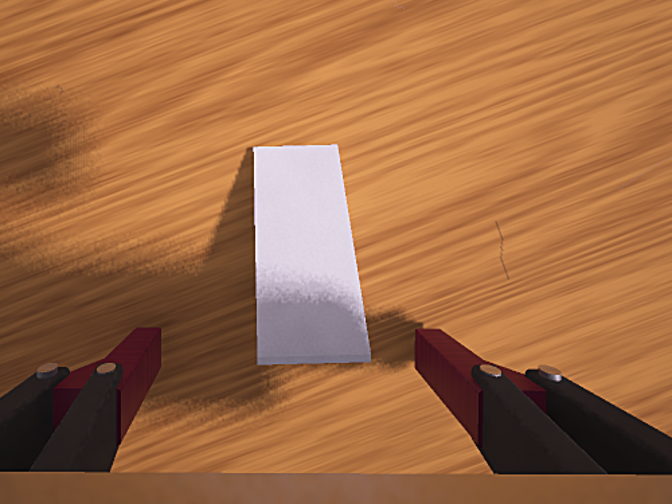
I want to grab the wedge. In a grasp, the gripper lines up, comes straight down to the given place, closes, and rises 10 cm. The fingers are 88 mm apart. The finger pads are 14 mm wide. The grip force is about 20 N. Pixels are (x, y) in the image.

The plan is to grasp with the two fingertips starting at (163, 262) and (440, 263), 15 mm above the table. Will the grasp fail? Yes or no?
No
